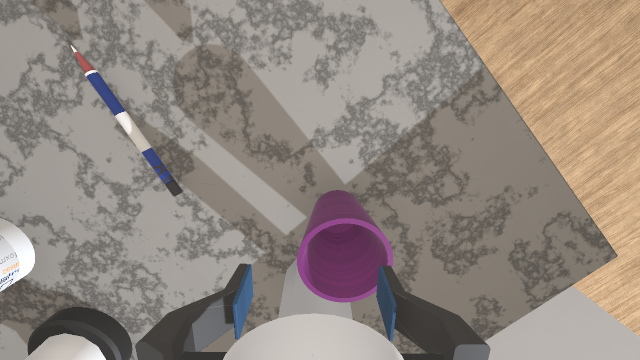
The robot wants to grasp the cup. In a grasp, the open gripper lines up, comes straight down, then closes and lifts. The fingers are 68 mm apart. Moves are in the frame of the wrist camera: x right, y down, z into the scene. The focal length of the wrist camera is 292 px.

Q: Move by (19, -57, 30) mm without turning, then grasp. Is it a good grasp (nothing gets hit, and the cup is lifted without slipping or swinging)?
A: No

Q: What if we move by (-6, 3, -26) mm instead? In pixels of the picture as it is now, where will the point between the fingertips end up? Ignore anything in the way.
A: (299, 307)

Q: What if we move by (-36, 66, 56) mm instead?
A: (267, 343)

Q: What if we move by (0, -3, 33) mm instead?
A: (316, 258)

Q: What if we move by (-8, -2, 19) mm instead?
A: (302, 266)
